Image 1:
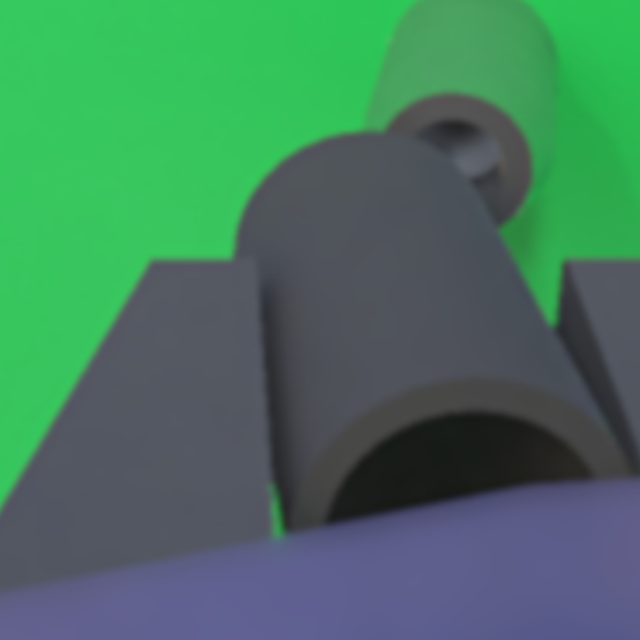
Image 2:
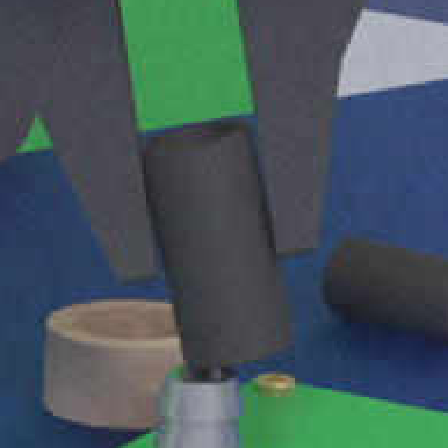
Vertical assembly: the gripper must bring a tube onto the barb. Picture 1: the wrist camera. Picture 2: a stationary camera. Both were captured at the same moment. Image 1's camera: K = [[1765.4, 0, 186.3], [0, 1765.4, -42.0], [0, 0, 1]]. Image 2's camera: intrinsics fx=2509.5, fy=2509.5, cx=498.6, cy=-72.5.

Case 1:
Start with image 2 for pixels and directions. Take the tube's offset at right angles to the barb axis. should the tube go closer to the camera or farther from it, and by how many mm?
closer to the camera, 4.5 mm
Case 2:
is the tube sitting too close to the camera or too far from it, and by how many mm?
too far from the camera, 4.5 mm
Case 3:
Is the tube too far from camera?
Yes
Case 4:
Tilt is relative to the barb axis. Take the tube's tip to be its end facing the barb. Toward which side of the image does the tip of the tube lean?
Right
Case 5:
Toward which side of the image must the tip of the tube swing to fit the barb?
Left
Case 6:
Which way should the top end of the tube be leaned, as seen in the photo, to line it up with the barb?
Right
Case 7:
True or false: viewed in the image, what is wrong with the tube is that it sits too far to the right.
True
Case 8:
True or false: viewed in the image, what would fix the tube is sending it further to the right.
False
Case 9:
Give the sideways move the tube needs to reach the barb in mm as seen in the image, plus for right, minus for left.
-4.3 mm
